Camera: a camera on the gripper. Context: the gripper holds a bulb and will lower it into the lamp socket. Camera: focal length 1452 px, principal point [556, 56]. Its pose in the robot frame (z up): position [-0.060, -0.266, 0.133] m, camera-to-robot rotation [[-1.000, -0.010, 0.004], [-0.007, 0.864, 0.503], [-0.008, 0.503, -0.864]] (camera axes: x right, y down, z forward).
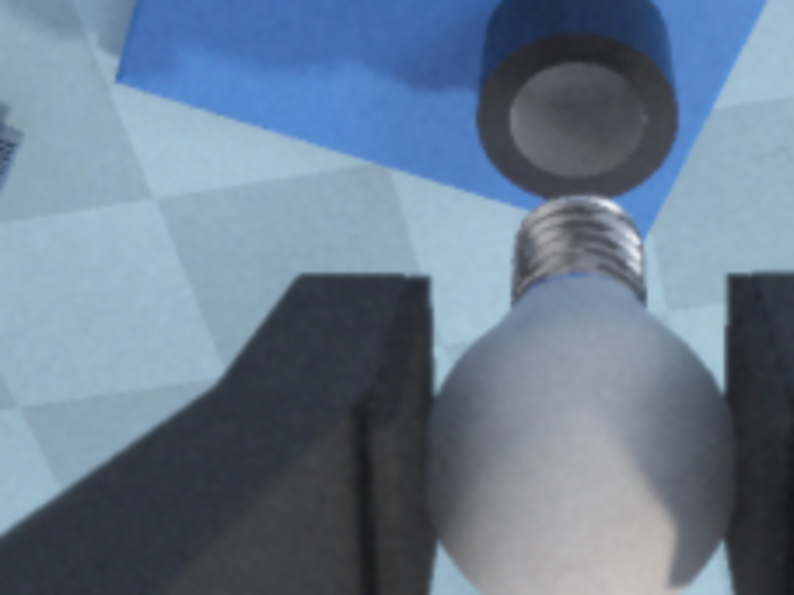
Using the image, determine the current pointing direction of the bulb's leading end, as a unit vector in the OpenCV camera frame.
[0.01, -0.50, 0.86]
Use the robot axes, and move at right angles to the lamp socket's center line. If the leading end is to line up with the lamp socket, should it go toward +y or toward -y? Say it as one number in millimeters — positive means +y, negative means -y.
-7
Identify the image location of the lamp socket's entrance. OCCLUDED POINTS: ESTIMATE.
[577, 121]
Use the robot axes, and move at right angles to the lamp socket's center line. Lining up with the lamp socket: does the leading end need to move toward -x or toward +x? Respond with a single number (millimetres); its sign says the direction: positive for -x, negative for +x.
0
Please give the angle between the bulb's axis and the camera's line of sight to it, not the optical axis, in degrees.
38
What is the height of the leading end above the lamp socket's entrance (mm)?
10
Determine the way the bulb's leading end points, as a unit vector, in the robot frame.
[0.00, 0.00, -1.00]
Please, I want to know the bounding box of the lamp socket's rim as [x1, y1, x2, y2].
[510, 63, 644, 176]
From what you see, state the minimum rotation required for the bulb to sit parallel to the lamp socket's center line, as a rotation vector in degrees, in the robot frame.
[0, 0, 0]
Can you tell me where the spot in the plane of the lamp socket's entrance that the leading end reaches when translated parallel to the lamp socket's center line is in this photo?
[577, 182]
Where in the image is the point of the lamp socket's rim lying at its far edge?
[577, 176]
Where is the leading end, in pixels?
[578, 243]
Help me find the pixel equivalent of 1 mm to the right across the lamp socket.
10.7
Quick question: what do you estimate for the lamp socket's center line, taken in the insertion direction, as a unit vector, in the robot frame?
[0.00, 0.00, -1.00]
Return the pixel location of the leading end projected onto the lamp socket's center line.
[577, 180]
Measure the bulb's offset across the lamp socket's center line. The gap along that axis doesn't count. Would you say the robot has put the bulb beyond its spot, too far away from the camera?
Yes
